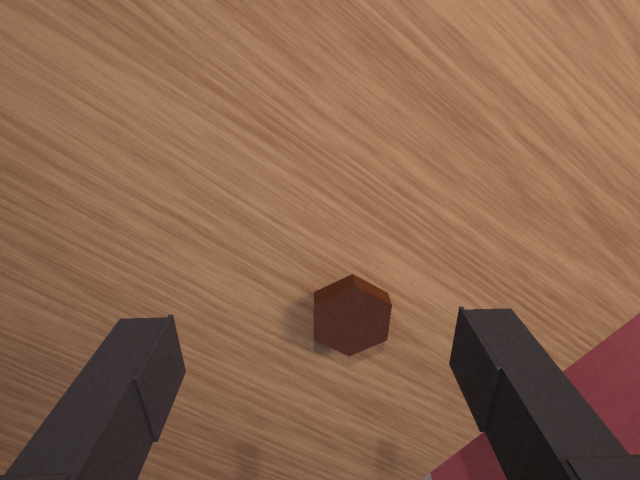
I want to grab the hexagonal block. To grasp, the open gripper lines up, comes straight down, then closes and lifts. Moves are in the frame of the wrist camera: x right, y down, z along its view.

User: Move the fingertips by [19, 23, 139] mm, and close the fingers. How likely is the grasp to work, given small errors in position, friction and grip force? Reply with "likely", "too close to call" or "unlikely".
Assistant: likely

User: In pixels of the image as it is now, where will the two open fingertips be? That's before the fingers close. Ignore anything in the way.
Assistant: [290, 319] and [406, 316]

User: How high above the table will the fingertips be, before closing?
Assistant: 7 mm
